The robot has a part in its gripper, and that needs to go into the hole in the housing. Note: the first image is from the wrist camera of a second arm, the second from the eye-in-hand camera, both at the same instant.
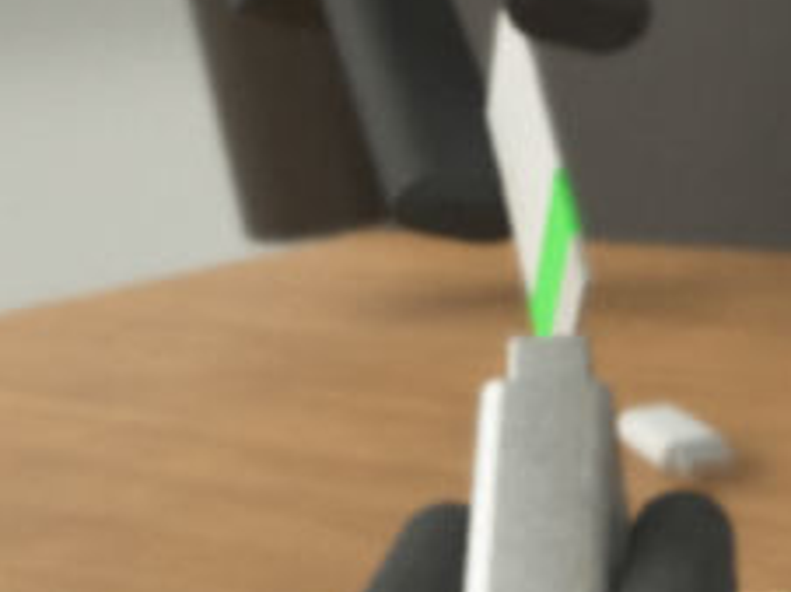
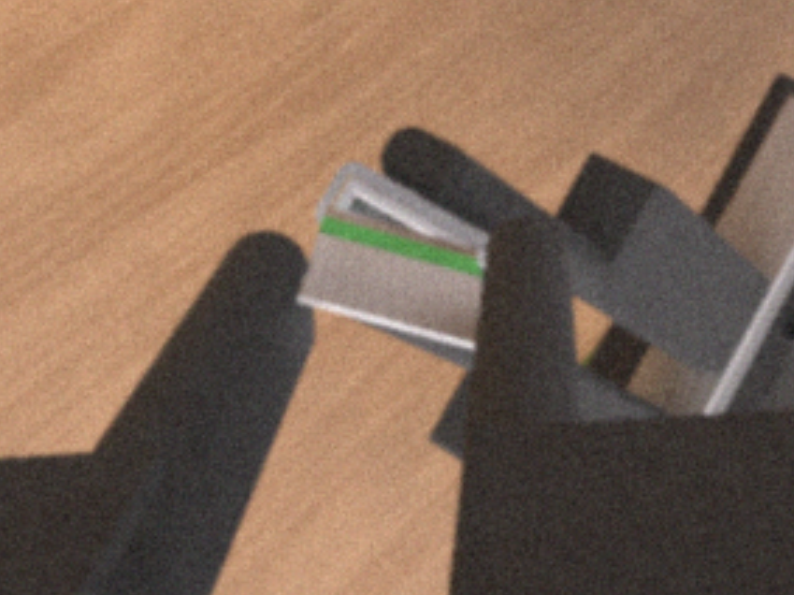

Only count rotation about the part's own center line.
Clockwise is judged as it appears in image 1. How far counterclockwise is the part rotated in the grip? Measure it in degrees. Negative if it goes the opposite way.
+21
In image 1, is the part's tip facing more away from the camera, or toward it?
toward
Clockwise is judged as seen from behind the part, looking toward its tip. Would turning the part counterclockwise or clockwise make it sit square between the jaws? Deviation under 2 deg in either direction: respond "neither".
counterclockwise
